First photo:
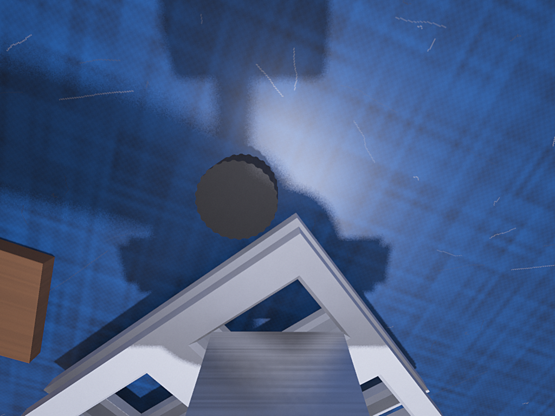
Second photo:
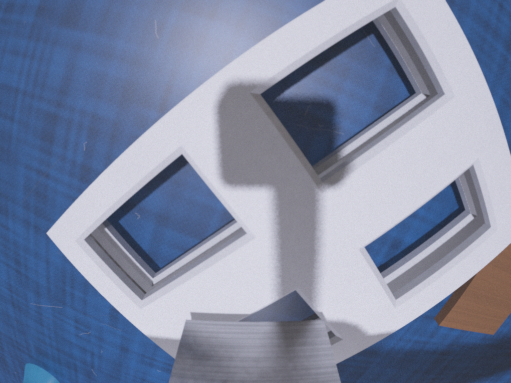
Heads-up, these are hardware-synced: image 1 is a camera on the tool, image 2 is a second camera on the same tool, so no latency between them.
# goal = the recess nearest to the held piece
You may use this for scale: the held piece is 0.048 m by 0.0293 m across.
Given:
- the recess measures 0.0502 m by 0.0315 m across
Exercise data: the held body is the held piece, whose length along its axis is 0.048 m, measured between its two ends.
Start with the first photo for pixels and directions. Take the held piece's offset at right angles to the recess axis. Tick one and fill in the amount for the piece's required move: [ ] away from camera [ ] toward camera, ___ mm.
Toward camera, 4.6 mm

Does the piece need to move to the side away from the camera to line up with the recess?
No

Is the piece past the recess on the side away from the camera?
Yes

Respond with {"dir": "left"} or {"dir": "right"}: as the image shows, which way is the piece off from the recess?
{"dir": "right"}

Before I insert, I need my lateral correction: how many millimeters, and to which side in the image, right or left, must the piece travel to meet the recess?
3.4 mm, left

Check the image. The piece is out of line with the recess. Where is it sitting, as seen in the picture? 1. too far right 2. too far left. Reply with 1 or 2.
1

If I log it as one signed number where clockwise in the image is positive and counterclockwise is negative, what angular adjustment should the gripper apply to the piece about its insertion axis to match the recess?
-36°

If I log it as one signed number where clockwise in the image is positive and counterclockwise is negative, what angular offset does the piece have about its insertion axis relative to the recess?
36°

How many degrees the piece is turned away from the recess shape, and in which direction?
36° clockwise
